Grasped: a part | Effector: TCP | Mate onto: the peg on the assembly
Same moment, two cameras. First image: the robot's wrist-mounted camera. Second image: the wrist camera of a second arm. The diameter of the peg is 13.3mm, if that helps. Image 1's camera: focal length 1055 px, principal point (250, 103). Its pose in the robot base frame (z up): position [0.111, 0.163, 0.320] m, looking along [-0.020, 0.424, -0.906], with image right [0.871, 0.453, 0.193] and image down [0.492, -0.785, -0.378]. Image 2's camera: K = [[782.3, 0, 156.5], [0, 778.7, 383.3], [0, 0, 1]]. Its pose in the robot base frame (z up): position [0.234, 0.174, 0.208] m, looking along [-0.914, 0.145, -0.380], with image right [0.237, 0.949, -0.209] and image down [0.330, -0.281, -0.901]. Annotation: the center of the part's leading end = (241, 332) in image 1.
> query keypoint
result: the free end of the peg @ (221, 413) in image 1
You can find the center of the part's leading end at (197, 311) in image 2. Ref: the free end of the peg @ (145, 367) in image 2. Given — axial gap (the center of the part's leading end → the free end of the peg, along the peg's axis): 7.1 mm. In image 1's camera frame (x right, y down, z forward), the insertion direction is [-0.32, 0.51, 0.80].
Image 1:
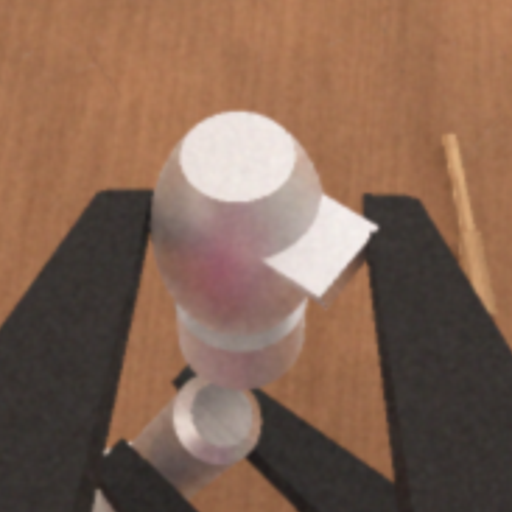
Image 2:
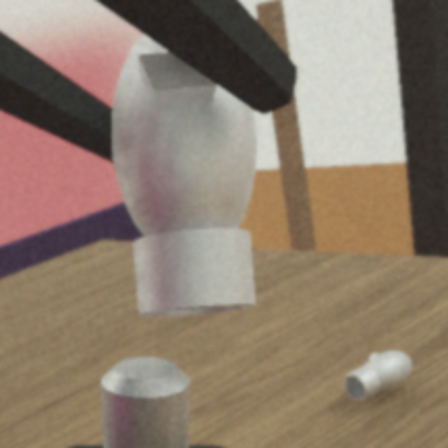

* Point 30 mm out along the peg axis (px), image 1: (296, 345)
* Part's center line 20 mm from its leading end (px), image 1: (239, 255)
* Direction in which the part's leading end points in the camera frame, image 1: [0.00, 0.66, 0.75]
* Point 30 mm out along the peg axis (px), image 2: (144, 161)
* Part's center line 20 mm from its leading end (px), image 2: (187, 180)
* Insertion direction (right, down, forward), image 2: [0.00, 0.92, 0.38]
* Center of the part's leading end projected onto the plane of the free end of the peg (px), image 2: (196, 354)
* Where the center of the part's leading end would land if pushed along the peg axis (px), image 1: (226, 348)

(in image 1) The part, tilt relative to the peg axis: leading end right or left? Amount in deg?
18.6° right

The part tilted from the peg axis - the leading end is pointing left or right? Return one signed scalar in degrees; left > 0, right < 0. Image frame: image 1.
-18.6

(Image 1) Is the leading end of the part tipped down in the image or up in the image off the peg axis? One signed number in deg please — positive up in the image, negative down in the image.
-9.1

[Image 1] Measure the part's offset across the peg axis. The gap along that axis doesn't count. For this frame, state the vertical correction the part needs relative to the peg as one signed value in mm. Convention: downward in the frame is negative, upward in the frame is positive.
-9.6 mm

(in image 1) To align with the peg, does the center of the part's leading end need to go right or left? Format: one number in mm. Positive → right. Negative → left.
-0.5

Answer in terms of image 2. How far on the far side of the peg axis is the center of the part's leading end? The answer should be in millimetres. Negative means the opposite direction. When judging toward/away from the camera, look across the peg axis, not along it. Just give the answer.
5.8

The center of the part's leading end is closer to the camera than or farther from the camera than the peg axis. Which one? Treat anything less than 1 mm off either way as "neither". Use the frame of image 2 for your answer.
Farther
